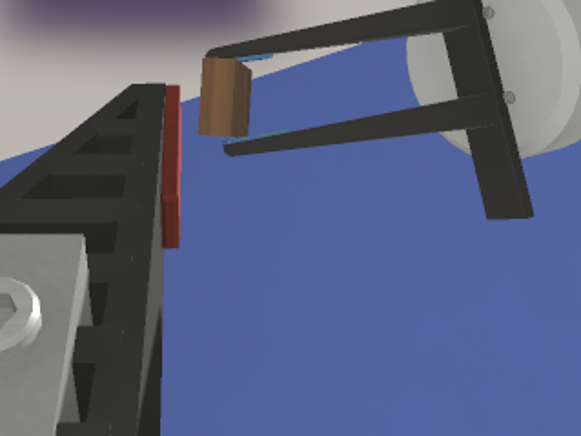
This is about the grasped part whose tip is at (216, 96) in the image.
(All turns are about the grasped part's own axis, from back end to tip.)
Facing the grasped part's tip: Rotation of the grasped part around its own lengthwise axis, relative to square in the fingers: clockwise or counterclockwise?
Clockwise

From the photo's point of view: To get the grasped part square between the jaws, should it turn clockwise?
No
